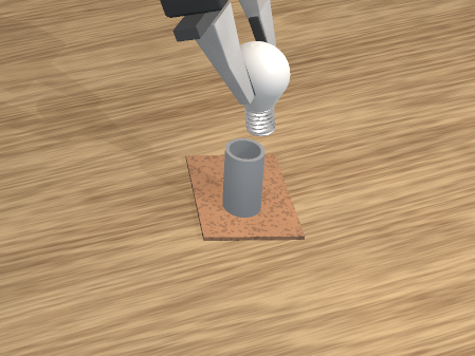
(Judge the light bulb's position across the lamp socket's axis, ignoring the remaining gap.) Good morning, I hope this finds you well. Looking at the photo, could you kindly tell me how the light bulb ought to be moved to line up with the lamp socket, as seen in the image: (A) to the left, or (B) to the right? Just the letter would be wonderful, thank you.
A

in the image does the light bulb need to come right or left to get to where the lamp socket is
left

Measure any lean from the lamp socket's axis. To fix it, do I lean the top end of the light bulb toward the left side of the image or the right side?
Right side

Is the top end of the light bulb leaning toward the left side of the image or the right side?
Left side

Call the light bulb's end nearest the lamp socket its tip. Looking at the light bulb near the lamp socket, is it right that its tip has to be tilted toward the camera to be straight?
No

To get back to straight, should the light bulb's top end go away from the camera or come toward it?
Toward

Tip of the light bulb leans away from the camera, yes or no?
No
